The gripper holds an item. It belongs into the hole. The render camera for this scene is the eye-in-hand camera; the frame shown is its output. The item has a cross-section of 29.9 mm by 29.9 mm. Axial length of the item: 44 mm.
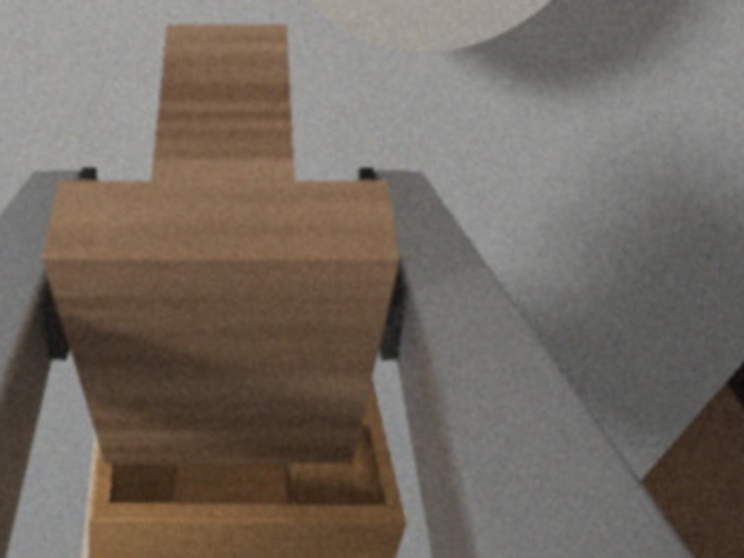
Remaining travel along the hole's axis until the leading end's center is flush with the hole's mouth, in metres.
0.006 m
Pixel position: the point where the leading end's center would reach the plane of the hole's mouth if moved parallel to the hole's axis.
(226, 377)
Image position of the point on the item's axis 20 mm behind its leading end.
(228, 264)
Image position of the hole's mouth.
(242, 390)
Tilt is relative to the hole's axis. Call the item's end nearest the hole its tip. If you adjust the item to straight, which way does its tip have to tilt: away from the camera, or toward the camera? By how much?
Toward the camera, 16 degrees
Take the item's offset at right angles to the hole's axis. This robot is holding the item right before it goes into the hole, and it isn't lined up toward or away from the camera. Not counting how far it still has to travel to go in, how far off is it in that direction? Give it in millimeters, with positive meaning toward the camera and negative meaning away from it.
-2 mm
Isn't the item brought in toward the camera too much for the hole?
No
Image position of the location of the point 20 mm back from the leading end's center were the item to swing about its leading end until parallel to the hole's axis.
(246, 230)
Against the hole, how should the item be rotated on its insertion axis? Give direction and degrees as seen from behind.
Anticlockwise 3°
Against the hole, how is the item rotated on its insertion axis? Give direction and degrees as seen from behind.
Clockwise 3°
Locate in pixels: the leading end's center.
(230, 348)
